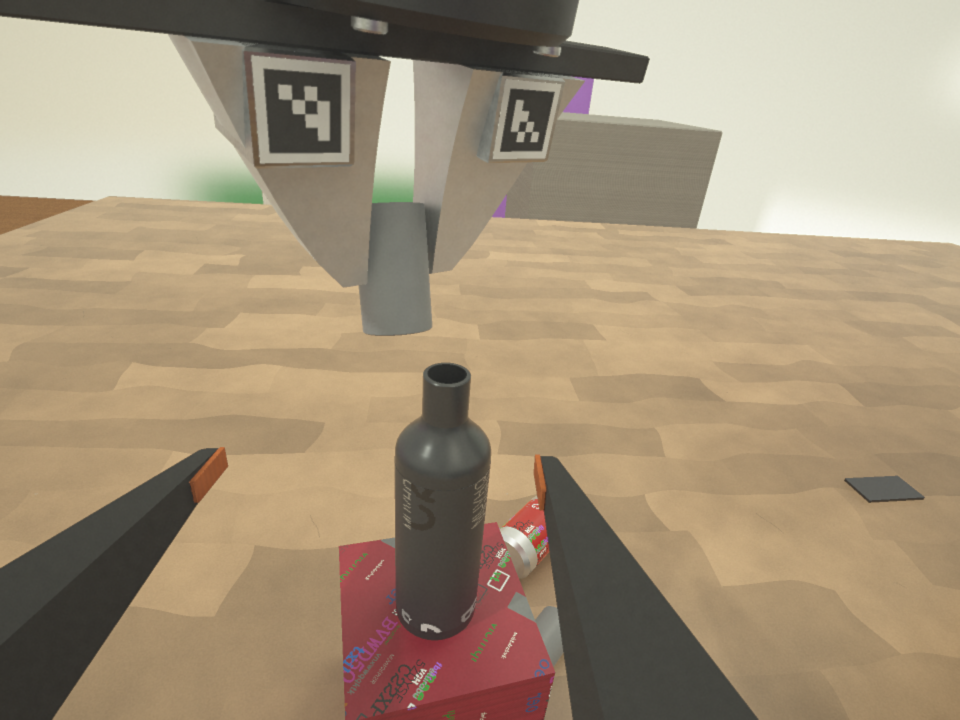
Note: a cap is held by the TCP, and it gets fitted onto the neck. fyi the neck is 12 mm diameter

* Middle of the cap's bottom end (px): (398, 330)
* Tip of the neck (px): (447, 373)
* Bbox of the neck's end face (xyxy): [422, 362, 471, 386]
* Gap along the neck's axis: 10 mm
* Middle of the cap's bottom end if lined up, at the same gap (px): (449, 336)
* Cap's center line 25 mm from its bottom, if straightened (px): (397, 225)
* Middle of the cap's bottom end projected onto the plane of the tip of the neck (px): (398, 366)

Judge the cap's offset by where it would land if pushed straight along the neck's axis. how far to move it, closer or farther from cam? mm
closer, 3 mm

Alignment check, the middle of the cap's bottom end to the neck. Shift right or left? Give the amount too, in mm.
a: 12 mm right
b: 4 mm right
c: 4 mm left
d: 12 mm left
a

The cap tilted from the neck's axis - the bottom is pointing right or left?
Right

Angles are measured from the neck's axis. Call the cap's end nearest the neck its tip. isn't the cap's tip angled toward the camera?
yes
